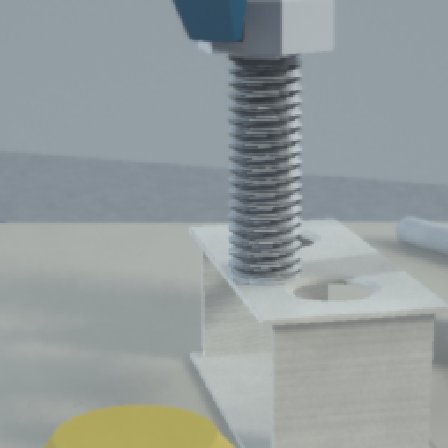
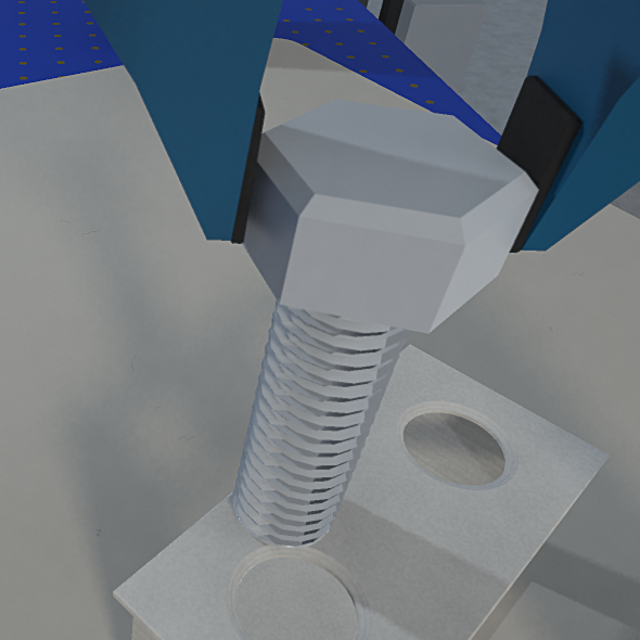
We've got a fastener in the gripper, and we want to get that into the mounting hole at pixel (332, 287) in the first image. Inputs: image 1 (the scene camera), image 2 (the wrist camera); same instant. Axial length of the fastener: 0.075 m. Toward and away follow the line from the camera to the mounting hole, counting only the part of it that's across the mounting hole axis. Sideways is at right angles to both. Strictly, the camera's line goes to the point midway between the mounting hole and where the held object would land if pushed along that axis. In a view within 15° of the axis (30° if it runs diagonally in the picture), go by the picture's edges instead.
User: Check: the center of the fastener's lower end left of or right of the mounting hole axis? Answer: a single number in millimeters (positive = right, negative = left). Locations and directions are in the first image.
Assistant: -18
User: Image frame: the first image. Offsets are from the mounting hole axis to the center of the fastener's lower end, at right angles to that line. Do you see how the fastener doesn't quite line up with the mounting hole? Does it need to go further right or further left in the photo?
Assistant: It needs to go further right.
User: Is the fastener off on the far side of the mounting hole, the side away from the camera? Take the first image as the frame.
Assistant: Yes
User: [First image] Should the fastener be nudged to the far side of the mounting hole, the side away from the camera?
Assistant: No
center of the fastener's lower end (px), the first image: x=264, y=276
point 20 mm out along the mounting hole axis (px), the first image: x=333, y=212
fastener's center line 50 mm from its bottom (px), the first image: x=264, y=89
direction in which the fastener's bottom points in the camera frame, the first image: [0.01, 0.95, 0.30]
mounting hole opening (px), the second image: x=297, y=604
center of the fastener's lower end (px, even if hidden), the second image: x=282, y=508
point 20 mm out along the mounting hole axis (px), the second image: x=322, y=541
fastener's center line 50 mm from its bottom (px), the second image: x=342, y=308
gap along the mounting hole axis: 0 mm
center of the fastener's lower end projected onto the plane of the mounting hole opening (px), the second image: x=282, y=508
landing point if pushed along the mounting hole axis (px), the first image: x=264, y=276
